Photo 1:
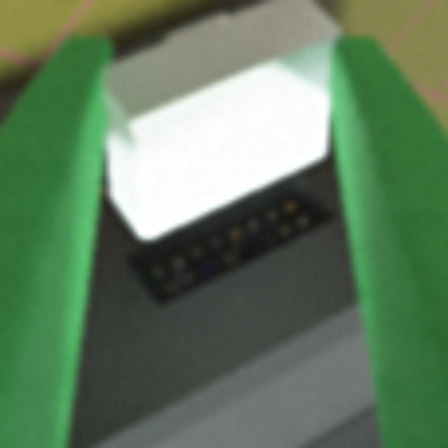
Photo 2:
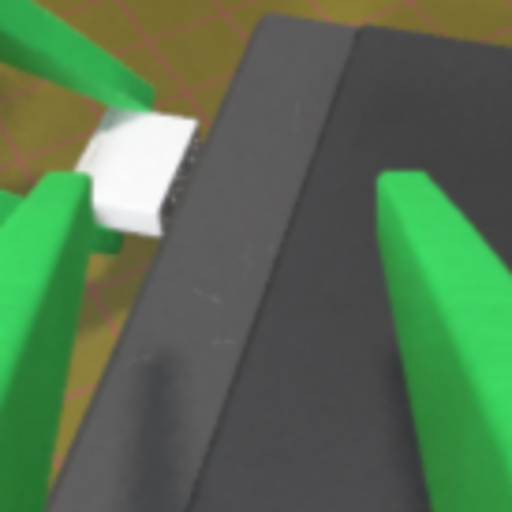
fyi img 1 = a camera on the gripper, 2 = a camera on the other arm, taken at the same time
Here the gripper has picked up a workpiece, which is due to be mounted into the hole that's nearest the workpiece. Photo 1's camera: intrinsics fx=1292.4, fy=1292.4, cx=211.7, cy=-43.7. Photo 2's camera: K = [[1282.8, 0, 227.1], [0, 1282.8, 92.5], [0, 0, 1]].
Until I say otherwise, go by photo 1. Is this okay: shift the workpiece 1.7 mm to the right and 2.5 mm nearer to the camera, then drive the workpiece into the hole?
Yes. It's already straight, so go ahead.

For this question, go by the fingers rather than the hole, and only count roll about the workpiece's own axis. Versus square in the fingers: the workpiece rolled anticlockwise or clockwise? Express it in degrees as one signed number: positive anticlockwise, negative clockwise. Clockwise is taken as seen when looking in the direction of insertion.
32

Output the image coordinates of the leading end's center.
(220, 173)

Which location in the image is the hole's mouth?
(232, 237)

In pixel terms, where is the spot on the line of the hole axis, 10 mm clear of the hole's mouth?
(235, 177)

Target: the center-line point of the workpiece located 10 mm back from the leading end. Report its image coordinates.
(220, 107)

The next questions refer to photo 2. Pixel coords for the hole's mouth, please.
(219, 174)

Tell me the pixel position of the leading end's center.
(180, 177)

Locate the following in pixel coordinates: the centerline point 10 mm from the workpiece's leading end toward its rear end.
(129, 169)

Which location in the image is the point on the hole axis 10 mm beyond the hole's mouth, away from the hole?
(166, 164)

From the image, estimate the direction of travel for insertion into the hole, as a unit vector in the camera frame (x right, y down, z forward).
[0.95, 0.17, -0.26]

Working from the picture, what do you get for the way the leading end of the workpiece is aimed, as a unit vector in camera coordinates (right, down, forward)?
[0.95, 0.14, -0.28]

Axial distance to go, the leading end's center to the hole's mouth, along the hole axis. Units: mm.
7.7 mm

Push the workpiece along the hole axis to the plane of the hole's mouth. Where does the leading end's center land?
(220, 185)

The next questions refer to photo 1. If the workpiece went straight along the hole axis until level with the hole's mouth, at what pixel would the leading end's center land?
(218, 218)

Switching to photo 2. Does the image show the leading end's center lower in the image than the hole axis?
yes

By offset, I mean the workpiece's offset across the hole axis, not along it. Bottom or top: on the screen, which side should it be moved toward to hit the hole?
top
